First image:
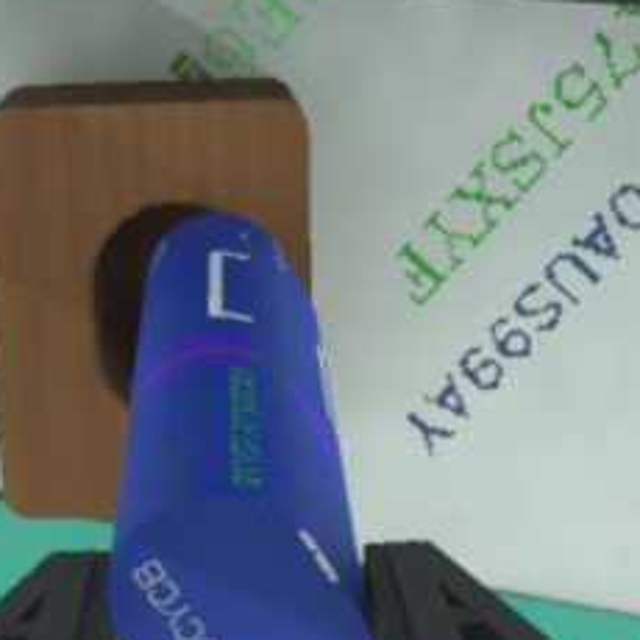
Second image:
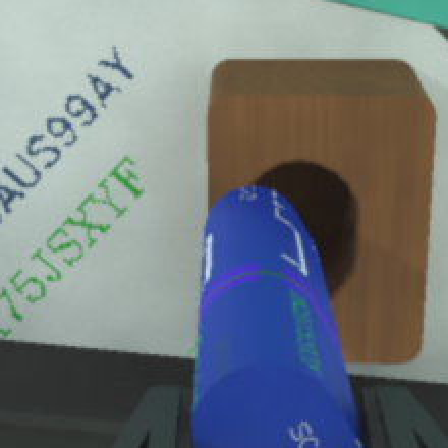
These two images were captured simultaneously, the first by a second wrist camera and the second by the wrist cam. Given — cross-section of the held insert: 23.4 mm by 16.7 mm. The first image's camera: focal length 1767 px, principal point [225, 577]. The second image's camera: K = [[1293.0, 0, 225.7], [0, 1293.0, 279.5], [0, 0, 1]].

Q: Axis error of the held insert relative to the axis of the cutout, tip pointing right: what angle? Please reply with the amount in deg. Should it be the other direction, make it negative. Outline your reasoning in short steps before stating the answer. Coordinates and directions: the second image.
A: Tip at [261, 249]
50 mm back along its center line: [271, 349]
If it were straight, that would be at [266, 375]
The difference has a component of 6.9 px right
At about 7.26 px/mm, that's 6.9 / 7.26 = 1.0 mm
Its tail end leans asin(1.0 / 50) = 1° that way, so its tip points left
Final answer: -1
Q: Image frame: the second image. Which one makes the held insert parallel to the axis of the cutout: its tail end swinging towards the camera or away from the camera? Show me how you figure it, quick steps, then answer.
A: If it were straight, the held insert would be seen about 20° from end-on
It's seen about 16° from end-on
Its tail end leans 20 - 16 = 4° towards the camera, so its tip points away from the camera
Final answer: away
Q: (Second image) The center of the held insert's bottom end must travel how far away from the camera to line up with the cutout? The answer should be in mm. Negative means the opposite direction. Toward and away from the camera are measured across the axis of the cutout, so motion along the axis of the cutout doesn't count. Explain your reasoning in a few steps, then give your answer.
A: The second image: tip at [261, 249], cutout at [299, 235]
The first image: tip at [232, 306], cutout at [178, 315]
Let g be the gap along the axis, d the offset away from the second image's camera, and s the offset to the right in the second image
s ≈ -6.7 mm
In the second image it looks 1.5 mm out along the axis: 0.34 g + 0.94 d + 0.04 s = 1.5
In the first image it looks -1.4 mm out along the axis: 0.22 g - 0.96 d + 0.17 s = -1.4
Solving: g = 2.7 mm, d = 0.9 mm
Final answer: -0.9
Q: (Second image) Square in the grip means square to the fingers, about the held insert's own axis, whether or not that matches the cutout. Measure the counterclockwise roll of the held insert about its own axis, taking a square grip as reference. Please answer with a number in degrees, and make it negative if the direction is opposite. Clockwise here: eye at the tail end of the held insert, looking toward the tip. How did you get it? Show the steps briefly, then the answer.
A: Across its tip, its midline runs from [220, 272] to [303, 226]
Square in the fingers, that would run from [213, 249] to [309, 249]
So it's rolled about 30° counterclockwise
Final answer: 30
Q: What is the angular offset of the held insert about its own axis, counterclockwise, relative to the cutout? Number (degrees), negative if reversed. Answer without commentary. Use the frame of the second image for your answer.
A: 30
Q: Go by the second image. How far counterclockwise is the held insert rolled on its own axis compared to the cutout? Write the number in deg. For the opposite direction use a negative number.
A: 30
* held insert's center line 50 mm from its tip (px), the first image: [237, 463]
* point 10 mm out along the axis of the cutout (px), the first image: [177, 334]
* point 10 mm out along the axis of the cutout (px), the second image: [301, 256]
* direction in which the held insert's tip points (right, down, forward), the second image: [0.00, -0.30, 0.95]
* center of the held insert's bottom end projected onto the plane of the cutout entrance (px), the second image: [261, 243]
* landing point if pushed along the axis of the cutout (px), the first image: [232, 301]
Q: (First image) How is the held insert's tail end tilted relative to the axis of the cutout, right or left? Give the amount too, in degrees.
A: left, 1°
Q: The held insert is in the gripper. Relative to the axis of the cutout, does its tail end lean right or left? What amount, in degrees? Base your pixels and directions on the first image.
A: left, 1°
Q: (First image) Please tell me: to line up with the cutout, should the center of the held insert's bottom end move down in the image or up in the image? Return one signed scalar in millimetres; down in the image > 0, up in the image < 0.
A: 1.7
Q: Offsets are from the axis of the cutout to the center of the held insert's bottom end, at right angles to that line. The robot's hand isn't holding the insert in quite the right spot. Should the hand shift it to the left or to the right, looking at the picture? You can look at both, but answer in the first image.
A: It should shift it to the left.
